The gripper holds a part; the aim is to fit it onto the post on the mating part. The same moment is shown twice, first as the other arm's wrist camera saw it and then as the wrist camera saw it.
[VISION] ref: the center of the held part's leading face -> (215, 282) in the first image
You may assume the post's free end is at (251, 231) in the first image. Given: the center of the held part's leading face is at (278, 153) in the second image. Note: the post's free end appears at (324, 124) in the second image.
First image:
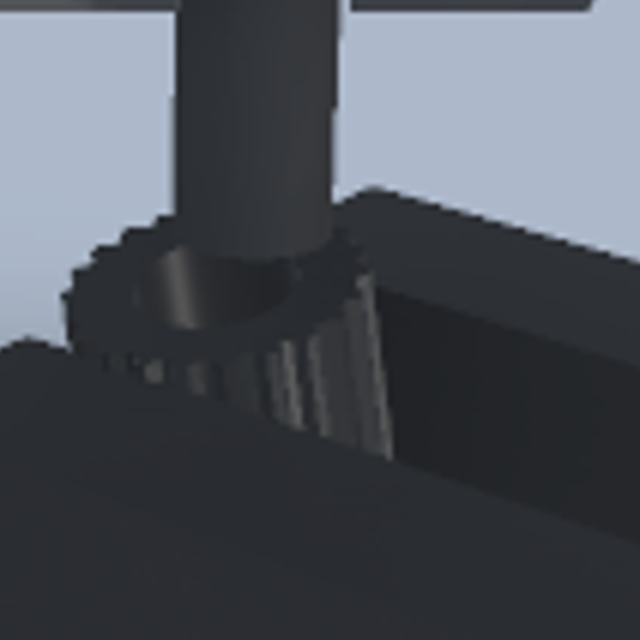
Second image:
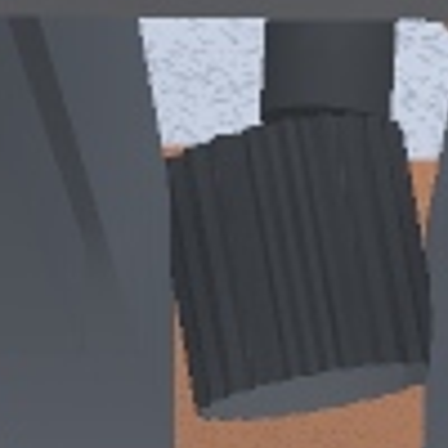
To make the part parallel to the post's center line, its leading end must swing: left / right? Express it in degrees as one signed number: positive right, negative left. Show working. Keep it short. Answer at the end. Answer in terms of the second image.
Leading end at (278, 153)
10 mm back along its center line: (306, 310)
If it were straight, that would be at (267, 312)
The difference has a component of 38.0 px right
At about 15.83 px/mm, that's 38.0 / 15.83 = 2.4 mm
Its tail end leans asin(2.4 / 10) = 14° that way, so its leading end points left
Answer: 14

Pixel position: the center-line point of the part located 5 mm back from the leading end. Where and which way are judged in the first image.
(227, 362)

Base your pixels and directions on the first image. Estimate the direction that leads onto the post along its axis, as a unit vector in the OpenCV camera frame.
[0.03, -0.91, -0.42]

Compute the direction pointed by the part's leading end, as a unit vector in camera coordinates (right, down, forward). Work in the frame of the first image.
[-0.12, -0.80, -0.58]

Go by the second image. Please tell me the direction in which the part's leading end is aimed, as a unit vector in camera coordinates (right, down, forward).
[-0.18, -0.98, -0.03]

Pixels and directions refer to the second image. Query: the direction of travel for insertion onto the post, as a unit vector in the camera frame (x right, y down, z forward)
[0.06, -1.00, -0.02]

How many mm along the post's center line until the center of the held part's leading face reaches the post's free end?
2.1 mm

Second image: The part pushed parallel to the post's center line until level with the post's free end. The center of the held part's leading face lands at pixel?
(280, 120)

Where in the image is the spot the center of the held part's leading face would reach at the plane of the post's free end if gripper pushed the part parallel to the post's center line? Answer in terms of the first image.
(216, 244)

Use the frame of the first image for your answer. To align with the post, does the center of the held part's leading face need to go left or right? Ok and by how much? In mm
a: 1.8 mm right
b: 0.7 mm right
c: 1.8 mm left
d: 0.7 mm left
a

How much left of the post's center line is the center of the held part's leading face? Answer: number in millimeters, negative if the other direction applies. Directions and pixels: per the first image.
1.8

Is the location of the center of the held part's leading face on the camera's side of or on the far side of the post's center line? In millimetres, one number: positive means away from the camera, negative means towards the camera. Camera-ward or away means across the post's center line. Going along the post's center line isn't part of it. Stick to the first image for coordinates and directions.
-2.2
